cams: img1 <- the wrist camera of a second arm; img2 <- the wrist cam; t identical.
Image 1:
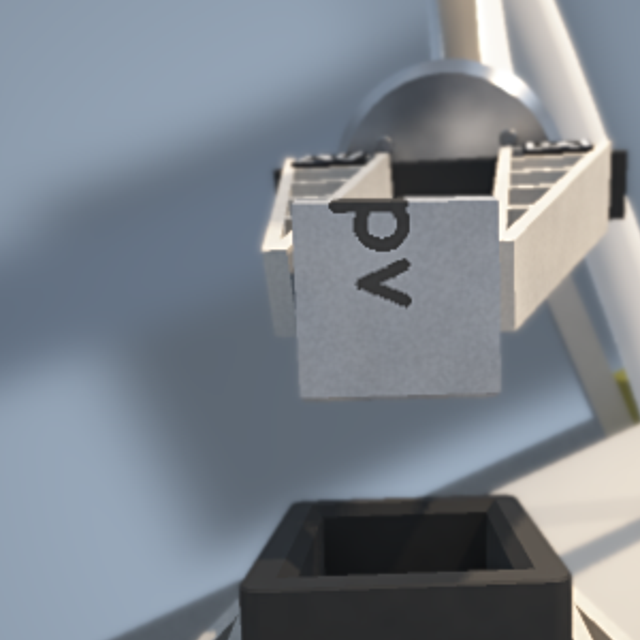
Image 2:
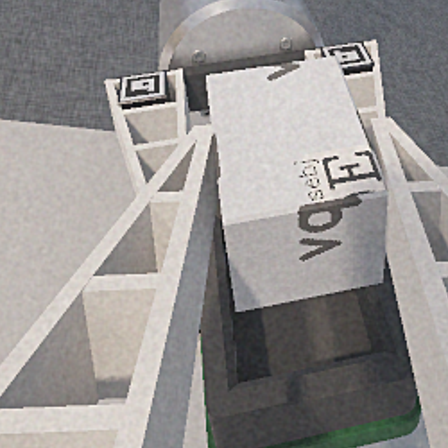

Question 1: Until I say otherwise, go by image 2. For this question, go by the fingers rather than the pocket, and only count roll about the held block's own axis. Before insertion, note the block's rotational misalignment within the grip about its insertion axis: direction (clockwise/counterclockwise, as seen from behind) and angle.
Counterclockwise, 9°

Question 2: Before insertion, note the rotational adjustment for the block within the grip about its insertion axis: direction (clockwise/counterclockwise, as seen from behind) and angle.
Clockwise, 9°

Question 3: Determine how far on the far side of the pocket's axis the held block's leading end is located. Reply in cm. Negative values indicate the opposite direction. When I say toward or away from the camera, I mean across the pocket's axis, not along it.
-0.12

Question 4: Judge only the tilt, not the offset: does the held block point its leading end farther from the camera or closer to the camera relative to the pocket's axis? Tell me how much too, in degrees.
0°

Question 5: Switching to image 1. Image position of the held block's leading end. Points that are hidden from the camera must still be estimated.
(400, 390)

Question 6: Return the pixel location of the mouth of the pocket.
(405, 531)

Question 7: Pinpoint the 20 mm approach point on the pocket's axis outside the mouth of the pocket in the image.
(401, 408)

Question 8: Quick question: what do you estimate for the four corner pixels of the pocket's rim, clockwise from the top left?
(322, 506), (485, 501), (518, 564), (292, 572)

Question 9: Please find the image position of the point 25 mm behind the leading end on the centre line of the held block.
(396, 229)

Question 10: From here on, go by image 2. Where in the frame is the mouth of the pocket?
(294, 274)

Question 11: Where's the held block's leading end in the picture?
(292, 217)

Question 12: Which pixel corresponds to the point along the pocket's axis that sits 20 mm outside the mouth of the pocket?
(291, 220)

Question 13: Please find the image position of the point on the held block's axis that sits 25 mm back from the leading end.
(288, 133)

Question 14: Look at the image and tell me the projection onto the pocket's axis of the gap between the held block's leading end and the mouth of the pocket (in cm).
2.27 cm

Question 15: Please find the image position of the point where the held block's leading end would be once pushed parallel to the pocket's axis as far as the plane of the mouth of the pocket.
(295, 279)

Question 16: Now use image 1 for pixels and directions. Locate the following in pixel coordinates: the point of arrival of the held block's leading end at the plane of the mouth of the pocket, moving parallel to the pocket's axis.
(404, 529)
